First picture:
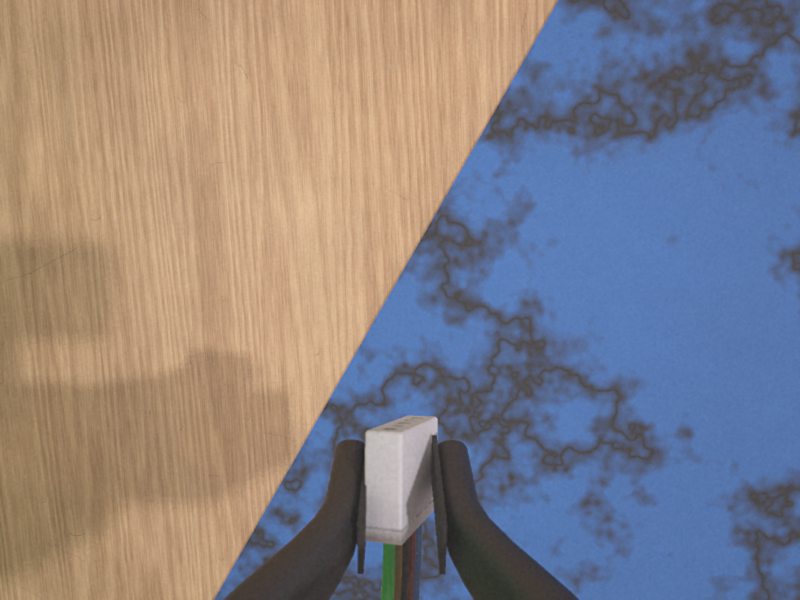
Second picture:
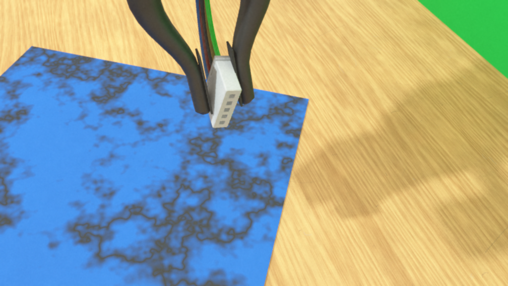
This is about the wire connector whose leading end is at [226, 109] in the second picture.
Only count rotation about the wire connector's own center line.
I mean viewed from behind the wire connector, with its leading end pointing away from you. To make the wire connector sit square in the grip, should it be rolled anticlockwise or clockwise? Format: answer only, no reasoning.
Clockwise
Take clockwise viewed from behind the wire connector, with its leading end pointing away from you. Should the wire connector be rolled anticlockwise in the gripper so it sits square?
No
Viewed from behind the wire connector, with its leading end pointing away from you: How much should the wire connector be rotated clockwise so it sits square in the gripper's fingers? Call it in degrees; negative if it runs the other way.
18
